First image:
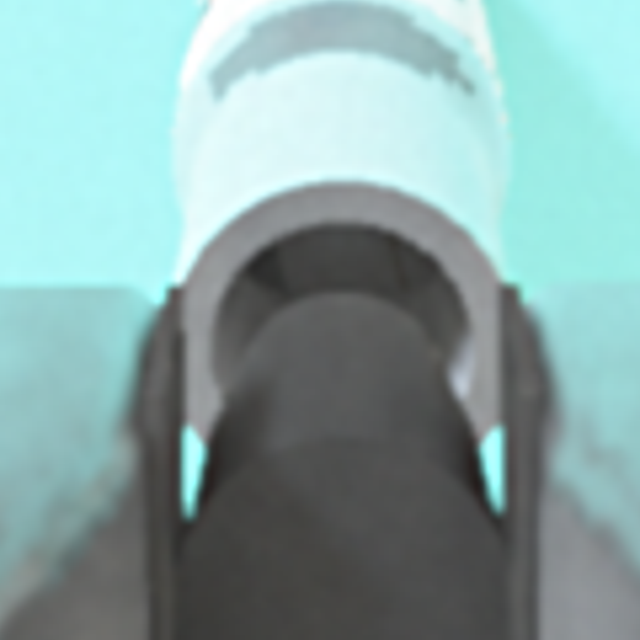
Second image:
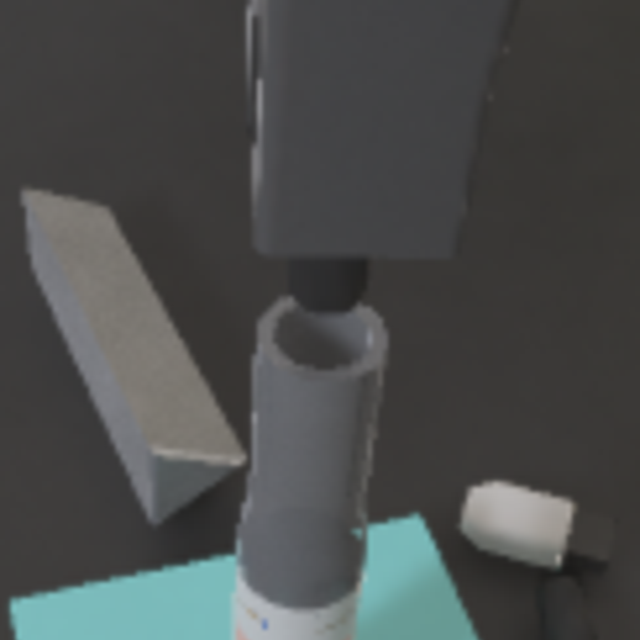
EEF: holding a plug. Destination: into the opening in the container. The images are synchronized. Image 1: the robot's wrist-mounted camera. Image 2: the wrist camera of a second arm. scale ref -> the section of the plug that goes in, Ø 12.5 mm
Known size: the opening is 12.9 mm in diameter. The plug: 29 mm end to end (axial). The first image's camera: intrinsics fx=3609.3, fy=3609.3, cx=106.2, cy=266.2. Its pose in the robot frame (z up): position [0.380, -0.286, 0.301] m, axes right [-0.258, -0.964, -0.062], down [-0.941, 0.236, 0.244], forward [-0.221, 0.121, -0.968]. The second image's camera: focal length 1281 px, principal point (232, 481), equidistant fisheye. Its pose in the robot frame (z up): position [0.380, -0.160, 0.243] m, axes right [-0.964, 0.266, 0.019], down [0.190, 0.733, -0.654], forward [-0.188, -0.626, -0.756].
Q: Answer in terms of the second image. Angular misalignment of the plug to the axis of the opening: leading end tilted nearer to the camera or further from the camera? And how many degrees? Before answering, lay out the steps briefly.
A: Leading end at (326, 289)
10 mm back along its center line: (332, 226)
If it were straight, that would be at (332, 226)
The difference has a component of 0.0 px nearer to the camera
At about 5.06 px/mm, that's 0.0 / 5.06 = 0.0 mm
Its rear end leans asin(0.0 / 10) = 0° that way
Answer: 0 degrees
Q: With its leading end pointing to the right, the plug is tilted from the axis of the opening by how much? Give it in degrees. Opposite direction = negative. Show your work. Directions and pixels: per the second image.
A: Leading end at (326, 289)
10 mm back along its center line: (332, 226)
If it were straight, that would be at (332, 226)
The difference has a component of 0.1 px to the right
At about 8.28 px/mm, that's 0.1 / 8.28 = 0.0 mm
Its rear end leans asin(0.0 / 10) = 0° that way
Answer: 0
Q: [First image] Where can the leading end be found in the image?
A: (342, 393)
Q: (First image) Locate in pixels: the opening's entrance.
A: (341, 349)
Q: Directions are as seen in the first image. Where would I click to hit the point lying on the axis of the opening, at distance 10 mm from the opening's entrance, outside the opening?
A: (341, 407)
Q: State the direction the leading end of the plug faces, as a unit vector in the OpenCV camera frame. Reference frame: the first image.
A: [0.06, -0.25, 0.97]
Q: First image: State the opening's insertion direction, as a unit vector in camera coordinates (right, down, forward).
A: [0.06, -0.24, 0.97]
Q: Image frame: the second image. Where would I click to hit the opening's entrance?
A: (322, 335)
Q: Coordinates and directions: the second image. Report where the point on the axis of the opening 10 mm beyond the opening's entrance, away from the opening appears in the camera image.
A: (327, 275)
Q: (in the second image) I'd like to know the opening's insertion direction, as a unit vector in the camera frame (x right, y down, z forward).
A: [-0.02, 0.65, 0.76]
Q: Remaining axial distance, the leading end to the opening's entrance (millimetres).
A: 7.8 mm
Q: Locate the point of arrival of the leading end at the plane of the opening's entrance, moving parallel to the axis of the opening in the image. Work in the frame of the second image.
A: (322, 335)
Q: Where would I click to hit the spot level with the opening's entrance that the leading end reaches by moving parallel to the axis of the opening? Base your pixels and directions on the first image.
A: (341, 349)
